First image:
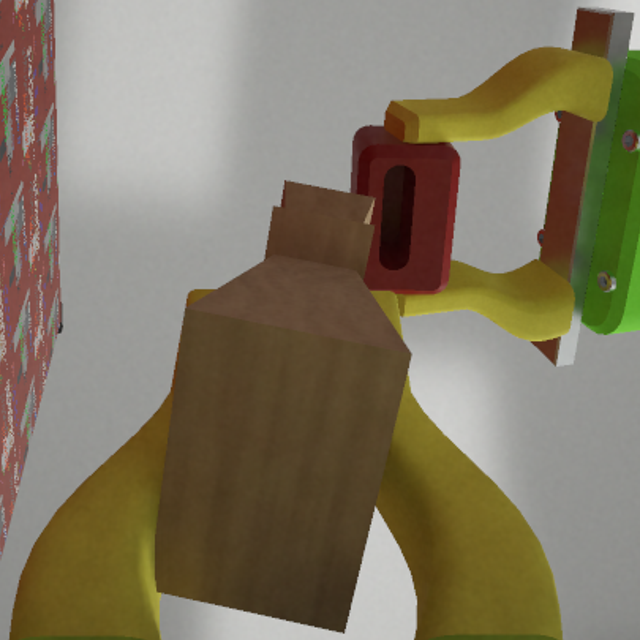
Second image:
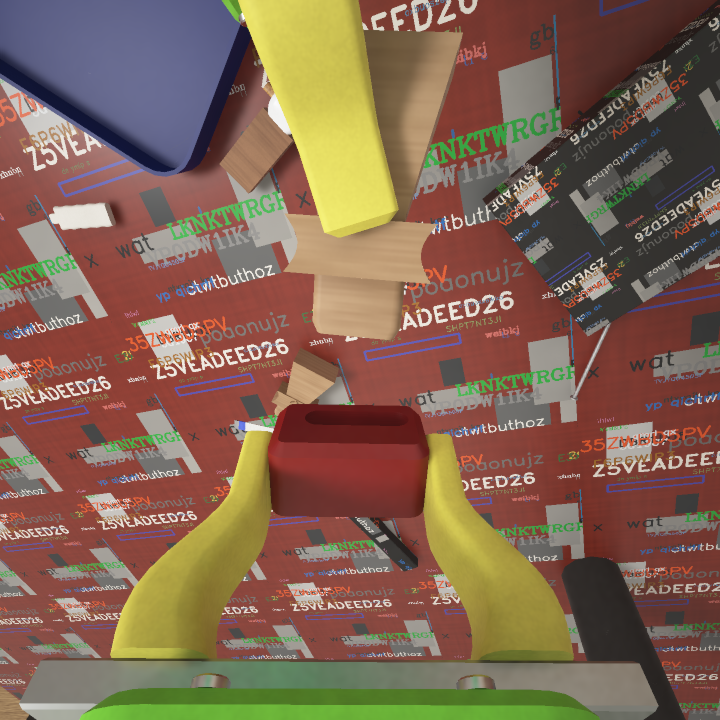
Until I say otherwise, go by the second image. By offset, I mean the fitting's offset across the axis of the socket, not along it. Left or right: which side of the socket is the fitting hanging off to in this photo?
left
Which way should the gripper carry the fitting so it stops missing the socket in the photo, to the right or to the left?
It should carry it to the right.
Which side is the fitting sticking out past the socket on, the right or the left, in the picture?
left
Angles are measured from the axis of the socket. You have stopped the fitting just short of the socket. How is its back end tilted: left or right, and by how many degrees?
Right, 3°
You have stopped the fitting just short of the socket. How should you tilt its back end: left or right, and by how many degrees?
Left, 3°
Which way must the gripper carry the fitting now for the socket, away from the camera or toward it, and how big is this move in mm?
Toward the camera, 16.6 mm.
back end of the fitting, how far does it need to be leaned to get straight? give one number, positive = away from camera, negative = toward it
-6°
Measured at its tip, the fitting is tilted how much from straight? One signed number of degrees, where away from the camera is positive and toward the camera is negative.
-6°
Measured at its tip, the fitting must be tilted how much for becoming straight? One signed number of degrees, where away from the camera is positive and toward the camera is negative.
+6°
